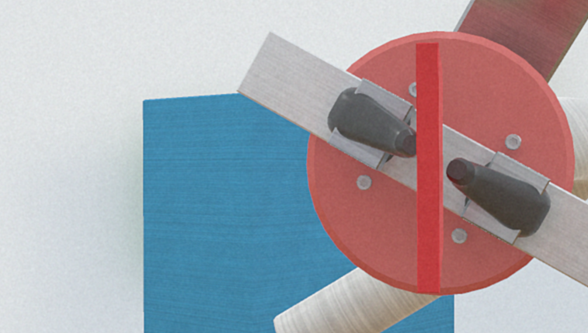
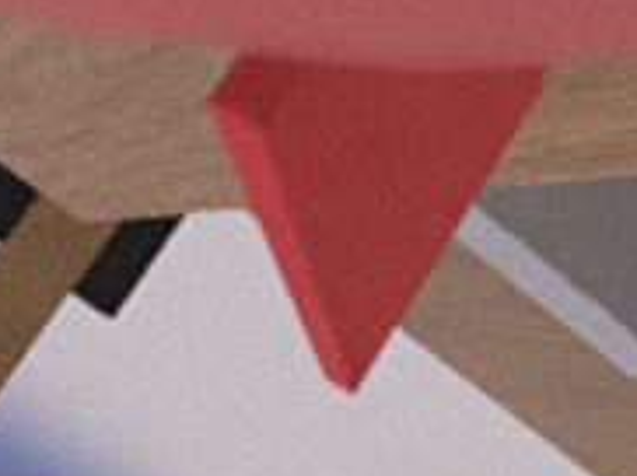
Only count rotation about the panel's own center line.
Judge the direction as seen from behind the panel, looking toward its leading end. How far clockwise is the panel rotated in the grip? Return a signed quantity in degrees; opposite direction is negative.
29

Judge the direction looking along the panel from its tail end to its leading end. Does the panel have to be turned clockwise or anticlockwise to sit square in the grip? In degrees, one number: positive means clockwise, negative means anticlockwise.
-29

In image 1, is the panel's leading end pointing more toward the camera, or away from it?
Toward

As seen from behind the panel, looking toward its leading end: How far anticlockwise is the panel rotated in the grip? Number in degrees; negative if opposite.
-29

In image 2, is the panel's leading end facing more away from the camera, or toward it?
Away

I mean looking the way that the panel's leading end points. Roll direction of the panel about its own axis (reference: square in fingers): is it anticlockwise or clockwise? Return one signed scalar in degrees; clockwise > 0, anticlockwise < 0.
29
